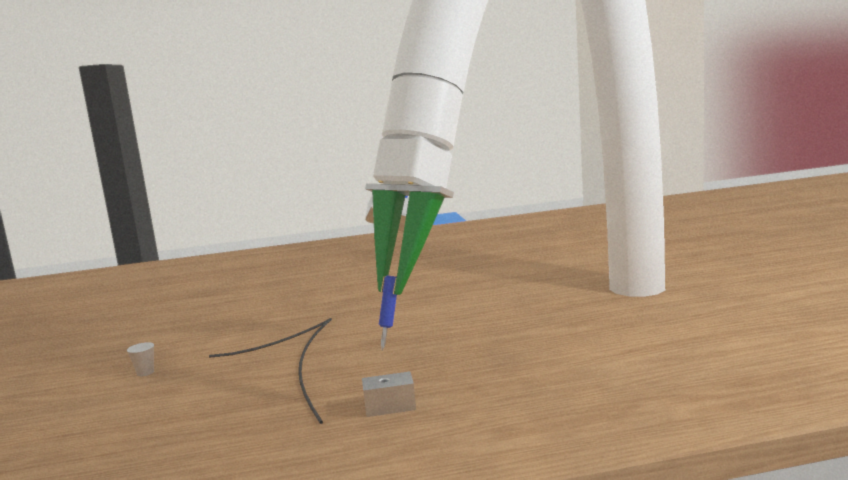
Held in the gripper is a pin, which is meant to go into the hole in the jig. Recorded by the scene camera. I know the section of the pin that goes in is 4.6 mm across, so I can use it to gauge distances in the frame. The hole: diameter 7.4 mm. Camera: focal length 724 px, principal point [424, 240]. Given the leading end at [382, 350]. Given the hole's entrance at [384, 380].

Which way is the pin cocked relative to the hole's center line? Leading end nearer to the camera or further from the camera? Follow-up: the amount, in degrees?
15.9 degrees nearer

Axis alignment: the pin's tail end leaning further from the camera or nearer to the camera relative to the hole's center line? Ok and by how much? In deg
15.9 degrees further

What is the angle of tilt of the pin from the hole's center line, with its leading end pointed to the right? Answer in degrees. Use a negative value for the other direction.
-14.0

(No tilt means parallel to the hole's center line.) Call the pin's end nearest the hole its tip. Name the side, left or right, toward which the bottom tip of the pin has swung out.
left

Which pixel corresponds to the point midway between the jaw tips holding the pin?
[389, 293]

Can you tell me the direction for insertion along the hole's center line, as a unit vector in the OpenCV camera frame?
[0.09, 0.97, 0.24]

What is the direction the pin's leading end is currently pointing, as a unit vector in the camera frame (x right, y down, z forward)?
[-0.13, 0.99, -0.05]

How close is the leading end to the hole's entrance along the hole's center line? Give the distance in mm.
27.1 mm

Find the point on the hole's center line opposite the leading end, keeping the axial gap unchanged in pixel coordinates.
[381, 352]

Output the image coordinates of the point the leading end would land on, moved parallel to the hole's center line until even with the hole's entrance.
[385, 378]

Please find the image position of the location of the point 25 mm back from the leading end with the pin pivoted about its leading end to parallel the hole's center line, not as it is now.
[379, 324]

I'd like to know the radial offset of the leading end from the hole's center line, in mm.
2.8
